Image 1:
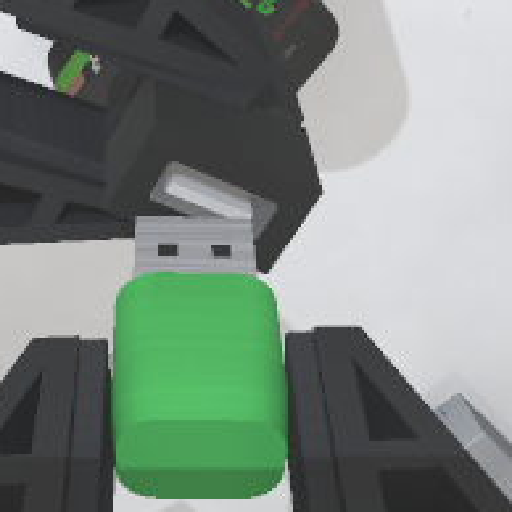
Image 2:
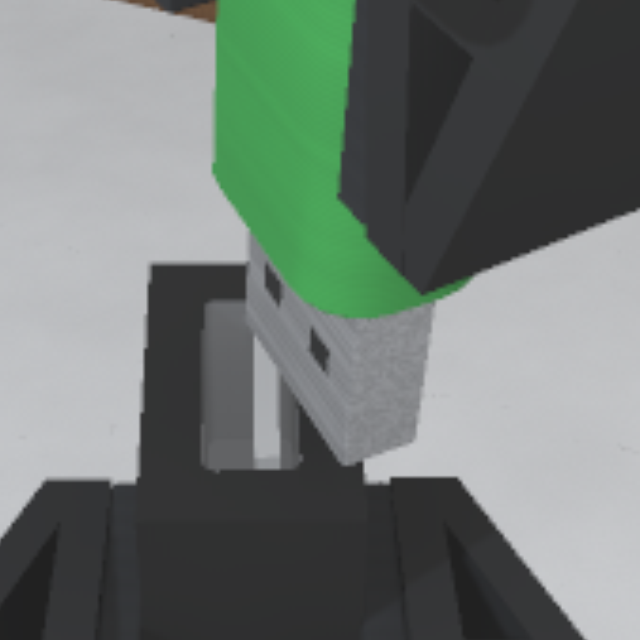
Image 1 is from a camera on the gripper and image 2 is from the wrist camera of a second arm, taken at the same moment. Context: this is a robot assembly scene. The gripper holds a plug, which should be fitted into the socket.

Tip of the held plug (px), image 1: (192, 233)
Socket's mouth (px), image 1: (214, 201)
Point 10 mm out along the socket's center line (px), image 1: (221, 261)
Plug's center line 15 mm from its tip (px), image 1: (196, 333)
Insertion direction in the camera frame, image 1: [-0.05, -0.47, 0.88]
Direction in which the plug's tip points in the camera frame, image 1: [-0.02, -0.50, 0.87]
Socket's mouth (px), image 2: (249, 380)
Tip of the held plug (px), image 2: (326, 379)
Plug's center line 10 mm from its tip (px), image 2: (339, 245)
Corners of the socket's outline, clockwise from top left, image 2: (204, 301), (293, 300), (300, 470), (200, 470)
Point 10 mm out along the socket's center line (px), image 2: (248, 246)
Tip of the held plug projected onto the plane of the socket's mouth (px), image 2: (326, 384)
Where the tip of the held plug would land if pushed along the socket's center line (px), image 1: (192, 231)
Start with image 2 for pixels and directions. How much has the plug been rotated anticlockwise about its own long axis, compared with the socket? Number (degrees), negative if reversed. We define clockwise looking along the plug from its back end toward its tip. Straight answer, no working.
25
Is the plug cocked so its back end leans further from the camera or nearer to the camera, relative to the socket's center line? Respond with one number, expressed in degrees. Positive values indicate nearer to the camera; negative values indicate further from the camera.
1
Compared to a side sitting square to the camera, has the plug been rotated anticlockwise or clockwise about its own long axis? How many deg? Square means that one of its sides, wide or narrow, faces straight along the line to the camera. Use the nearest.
32 degrees anticlockwise
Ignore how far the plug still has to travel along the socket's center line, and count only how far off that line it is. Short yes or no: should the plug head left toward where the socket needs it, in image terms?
Yes
